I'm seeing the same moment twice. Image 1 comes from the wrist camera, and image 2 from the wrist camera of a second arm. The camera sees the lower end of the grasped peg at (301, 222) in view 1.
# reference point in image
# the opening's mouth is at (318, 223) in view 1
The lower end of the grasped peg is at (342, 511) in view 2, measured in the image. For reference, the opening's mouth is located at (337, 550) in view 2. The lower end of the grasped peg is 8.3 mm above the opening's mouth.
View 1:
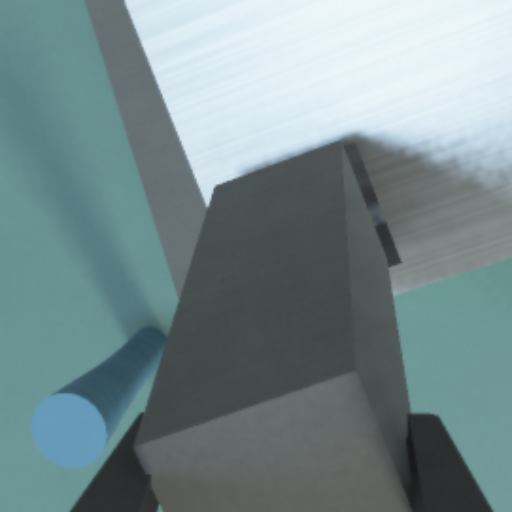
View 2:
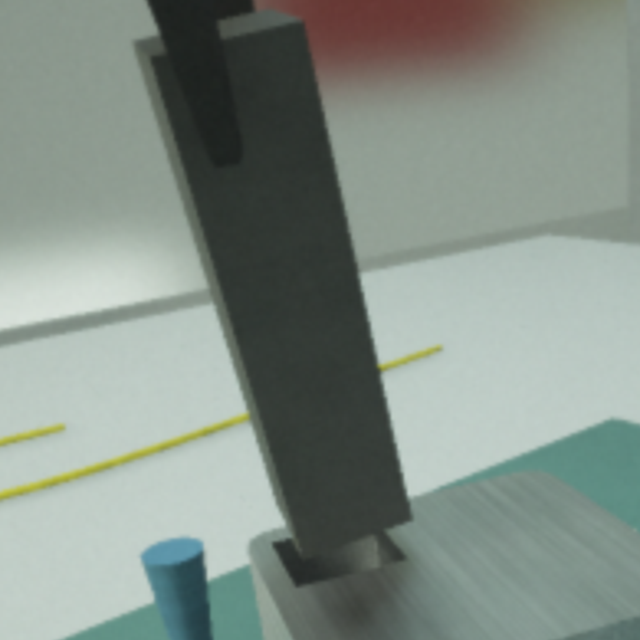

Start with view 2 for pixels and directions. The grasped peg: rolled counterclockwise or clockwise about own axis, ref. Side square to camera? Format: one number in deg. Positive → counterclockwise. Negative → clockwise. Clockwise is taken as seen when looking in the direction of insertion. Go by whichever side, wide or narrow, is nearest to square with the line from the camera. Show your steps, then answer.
Across its tip, its midline runs from (288, 530) to (394, 493)
Square to the camera, that would run from (287, 526) to (396, 497)
So it's rolled about 8° counterclockwise
So: 8
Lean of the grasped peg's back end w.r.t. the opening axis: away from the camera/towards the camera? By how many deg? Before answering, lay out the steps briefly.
If it were straight, the grasped peg would be seen about 67° from end-on
It's seen about 57° from end-on
Its back end leans 67 - 57 = 10° towards the camera, so its tip points away from the camera
So: Towards, 10 deg
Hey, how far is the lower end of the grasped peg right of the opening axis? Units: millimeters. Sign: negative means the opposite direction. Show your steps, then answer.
Tip at (342, 511), opening at (337, 550)
Gap along the axis ≈ 8.3 mm
Pushed straight in, it lands at (347, 547)
Its miss has a component of 10.5 px right
Scale that way ≈ 4.7 px/mm
Offset = 10.5 / 4.7 = 2.2 mm
So: 2.2
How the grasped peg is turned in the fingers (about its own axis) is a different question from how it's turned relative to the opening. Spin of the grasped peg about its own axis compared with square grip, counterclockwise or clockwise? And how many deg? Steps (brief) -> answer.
Across its tip, its midline runs from (288, 530) to (394, 493)
Square in the fingers, that would run from (287, 519) to (397, 504)
So it's rolled about 21° counterclockwise
So: Counterclockwise, 21 deg
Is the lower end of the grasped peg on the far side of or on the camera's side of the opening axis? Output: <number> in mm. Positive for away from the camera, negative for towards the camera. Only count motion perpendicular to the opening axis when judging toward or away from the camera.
1.1
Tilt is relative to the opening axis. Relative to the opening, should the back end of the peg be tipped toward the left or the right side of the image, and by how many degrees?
Toward the right side, 6 degrees
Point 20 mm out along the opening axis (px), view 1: (295, 251)
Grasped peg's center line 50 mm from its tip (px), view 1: (295, 336)
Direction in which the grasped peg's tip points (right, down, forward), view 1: [0.00, -0.25, 0.97]
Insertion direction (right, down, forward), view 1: [0.19, -0.17, 0.97]
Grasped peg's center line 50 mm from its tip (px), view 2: (282, 289)
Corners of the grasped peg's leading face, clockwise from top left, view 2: (275, 503), (377, 468), (413, 520), (303, 560)
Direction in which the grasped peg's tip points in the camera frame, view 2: [0.17, 0.81, 0.56]
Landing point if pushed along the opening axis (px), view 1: (310, 212)
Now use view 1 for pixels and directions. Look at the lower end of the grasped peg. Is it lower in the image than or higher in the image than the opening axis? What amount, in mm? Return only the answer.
Higher, 2.0 mm
